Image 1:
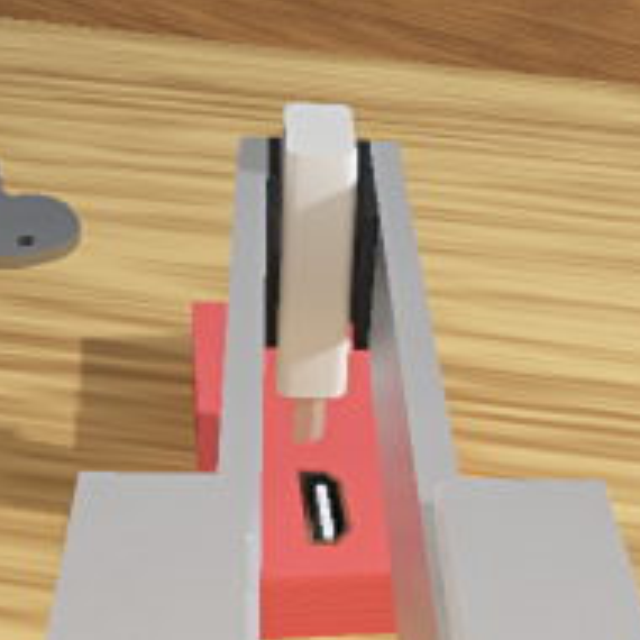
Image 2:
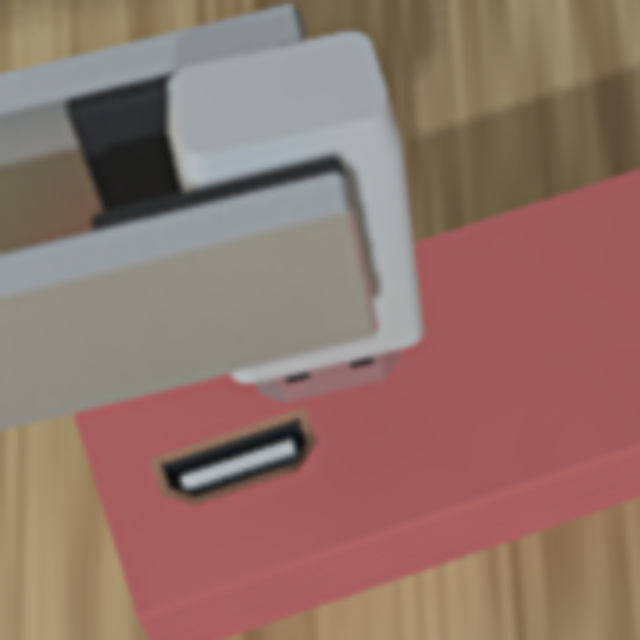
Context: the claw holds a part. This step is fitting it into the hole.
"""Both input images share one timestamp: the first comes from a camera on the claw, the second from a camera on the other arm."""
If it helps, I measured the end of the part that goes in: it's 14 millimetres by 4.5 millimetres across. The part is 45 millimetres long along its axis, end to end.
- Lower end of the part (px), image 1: (307, 415)
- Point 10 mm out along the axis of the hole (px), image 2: (220, 412)
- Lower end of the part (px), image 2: (329, 372)
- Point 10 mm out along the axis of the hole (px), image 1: (328, 450)
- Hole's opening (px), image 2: (236, 461)
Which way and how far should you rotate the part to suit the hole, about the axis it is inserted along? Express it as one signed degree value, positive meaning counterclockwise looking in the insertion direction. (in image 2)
+5°
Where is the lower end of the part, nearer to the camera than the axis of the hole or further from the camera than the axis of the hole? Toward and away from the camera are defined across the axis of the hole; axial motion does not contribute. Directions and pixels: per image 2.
Further
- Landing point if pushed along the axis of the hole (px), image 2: (338, 410)
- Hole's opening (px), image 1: (325, 505)
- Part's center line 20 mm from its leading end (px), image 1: (312, 297)
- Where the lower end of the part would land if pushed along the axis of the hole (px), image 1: (305, 456)
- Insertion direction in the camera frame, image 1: [-0.05, 0.86, 0.51]
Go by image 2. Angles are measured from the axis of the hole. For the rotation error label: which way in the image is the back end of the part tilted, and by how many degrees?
Right, 2°
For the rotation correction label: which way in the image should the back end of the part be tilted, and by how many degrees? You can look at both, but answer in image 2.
Left, 2°
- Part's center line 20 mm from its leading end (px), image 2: (308, 260)
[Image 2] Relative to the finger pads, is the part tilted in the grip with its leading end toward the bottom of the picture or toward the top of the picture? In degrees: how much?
0°
